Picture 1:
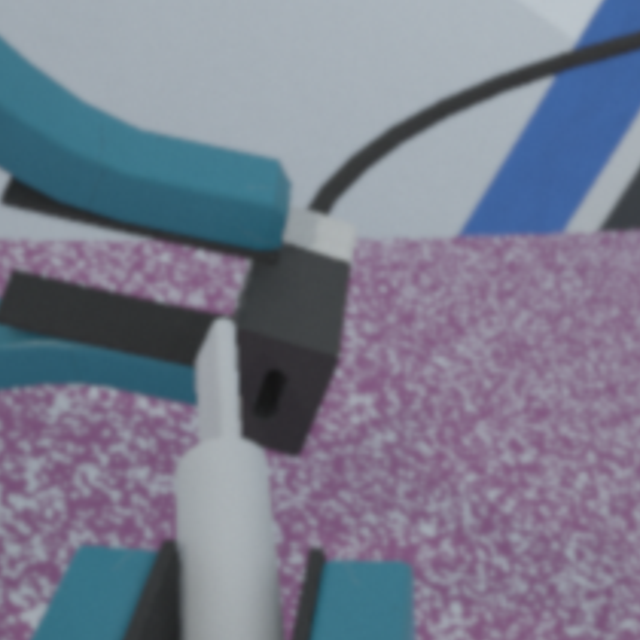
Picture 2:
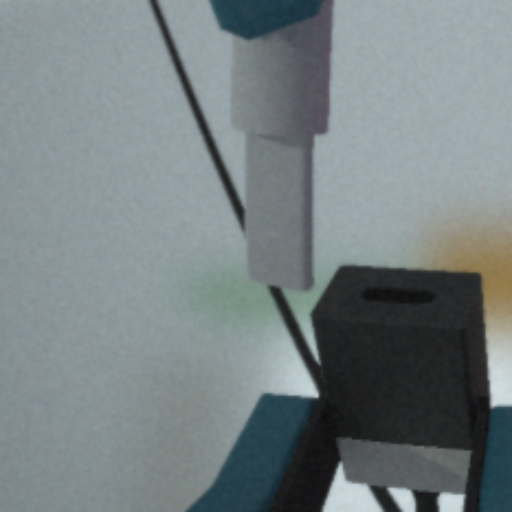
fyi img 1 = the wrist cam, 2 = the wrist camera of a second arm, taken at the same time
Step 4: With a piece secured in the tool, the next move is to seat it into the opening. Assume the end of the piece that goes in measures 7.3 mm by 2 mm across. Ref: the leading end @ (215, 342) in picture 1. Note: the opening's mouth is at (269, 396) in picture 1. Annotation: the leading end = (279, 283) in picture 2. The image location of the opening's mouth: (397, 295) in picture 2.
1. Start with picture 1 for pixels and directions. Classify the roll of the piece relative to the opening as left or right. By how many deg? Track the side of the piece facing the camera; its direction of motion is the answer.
Right, 6°

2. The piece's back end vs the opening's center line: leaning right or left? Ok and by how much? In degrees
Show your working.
Leading end at (215, 342)
30 mm back along its center line: (230, 613)
If it were straight, that would be at (154, 587)
The difference has a component of 79.9 px right
At about 12.74 px/mm, that's 79.9 / 12.74 = 6.3 mm
Its back end leans asin(6.3 / 30) = 12° that way, so its leading end points left
So: Right, 12°

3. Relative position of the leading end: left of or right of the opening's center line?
Left

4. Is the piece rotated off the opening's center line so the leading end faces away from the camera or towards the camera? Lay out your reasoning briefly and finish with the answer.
If it were straight, the piece would be seen about 42° from end-on
It's seen about 47° from end-on
Its back end leans 47 - 42 = 5° away from the camera, so its leading end points towards the camera
So: Towards

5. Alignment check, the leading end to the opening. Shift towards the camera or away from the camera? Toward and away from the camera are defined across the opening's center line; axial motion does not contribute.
Away

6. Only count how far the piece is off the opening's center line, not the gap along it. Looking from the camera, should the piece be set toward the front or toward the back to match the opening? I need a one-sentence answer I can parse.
It should be set toward the back.
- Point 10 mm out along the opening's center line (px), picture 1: (257, 463)
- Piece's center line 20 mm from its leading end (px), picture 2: (279, 80)
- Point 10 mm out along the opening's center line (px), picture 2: (388, 211)
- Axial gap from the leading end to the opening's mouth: 5.0 mm
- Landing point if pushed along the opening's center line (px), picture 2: (288, 325)
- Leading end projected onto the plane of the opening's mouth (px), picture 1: (223, 310)

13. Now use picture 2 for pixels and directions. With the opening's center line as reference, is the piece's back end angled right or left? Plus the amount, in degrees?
Right, 8°

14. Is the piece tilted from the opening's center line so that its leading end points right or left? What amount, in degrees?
Left, 8°
